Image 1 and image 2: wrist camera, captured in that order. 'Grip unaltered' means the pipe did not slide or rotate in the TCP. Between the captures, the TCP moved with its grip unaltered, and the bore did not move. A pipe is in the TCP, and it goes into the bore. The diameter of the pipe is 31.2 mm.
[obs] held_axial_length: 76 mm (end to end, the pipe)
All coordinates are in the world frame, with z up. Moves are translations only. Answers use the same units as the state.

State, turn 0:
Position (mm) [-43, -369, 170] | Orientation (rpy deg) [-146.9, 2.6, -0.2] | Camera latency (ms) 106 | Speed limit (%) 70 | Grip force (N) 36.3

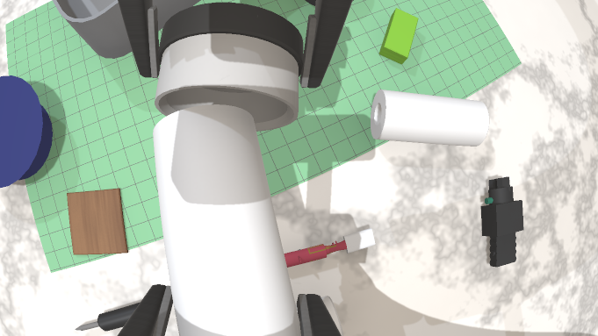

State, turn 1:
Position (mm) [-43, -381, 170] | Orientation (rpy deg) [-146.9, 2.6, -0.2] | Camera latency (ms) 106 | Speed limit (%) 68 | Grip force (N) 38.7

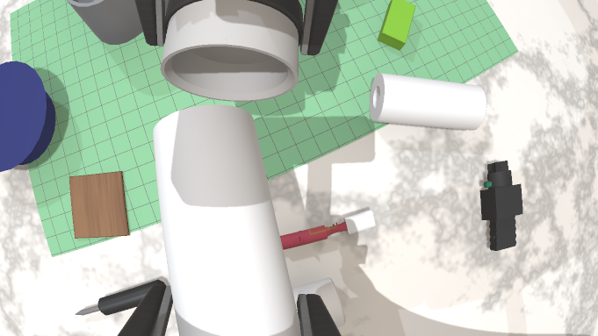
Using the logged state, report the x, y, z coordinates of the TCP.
[-43, -381, 170]
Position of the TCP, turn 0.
[-43, -369, 170]
